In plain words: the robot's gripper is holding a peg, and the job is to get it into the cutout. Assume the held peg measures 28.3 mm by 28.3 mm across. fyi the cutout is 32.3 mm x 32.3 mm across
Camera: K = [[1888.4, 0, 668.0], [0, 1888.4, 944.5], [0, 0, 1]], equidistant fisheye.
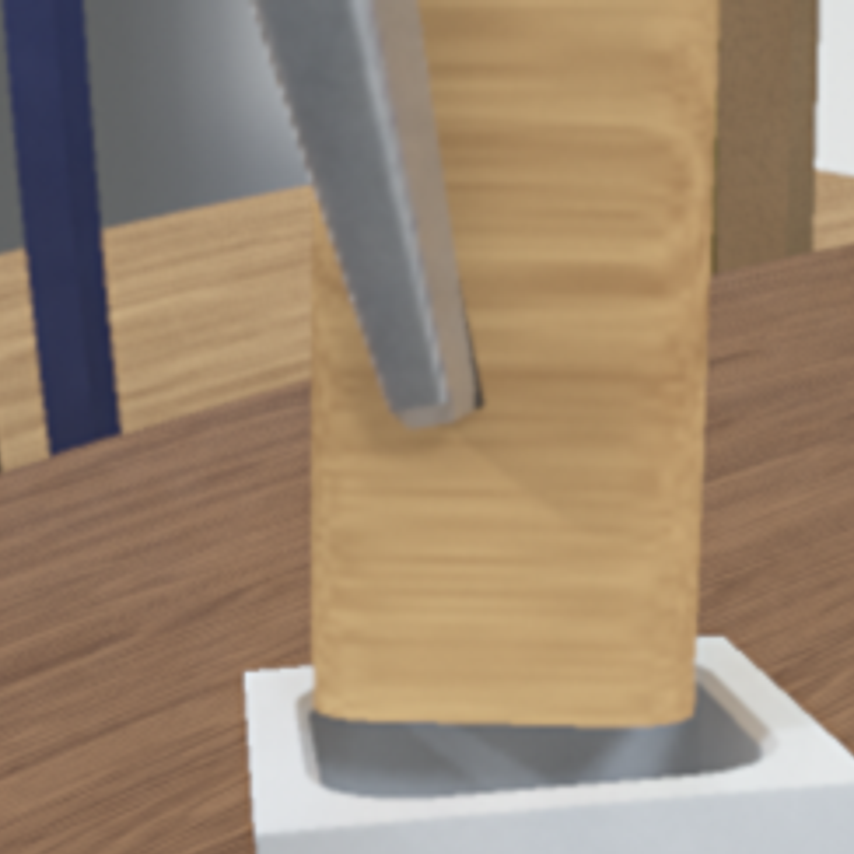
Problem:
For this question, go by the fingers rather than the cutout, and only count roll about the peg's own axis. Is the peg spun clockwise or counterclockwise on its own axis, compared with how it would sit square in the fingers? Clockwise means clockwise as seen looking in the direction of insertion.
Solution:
Counterclockwise
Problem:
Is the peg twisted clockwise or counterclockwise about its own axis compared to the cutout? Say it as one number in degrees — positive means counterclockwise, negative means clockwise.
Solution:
-13
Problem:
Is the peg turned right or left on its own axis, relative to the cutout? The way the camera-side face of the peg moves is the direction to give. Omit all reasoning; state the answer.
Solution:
Left
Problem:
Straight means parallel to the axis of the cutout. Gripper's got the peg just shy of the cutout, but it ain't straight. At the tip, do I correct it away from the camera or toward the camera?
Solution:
Away
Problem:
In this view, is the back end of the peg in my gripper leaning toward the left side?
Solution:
No
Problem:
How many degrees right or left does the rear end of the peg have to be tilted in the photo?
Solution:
3° left.
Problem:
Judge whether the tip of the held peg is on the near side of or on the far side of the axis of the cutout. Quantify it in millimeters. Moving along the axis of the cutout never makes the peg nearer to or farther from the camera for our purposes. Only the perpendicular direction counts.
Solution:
Far side, 5.7 mm
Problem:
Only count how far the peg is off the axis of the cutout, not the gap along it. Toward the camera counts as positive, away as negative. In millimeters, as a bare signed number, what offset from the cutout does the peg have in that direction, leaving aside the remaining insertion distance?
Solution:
-5.7
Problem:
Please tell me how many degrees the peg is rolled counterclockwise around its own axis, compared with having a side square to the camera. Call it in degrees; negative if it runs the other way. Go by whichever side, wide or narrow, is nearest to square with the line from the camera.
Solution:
-4
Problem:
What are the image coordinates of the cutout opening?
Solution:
(525, 718)
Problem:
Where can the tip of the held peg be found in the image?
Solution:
(511, 681)
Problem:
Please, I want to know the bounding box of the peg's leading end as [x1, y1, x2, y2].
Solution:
[300, 643, 694, 728]
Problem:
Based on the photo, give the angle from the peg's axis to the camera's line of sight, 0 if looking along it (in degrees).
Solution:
78°
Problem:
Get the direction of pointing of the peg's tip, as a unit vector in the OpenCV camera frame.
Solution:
[-0.03, 0.94, 0.34]
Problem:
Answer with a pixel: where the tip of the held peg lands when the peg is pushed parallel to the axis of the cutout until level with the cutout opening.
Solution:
(511, 698)
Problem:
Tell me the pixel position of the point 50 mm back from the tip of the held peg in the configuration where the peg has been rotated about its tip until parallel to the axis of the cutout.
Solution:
(494, 35)
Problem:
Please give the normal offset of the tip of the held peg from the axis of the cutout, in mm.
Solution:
5.8 mm
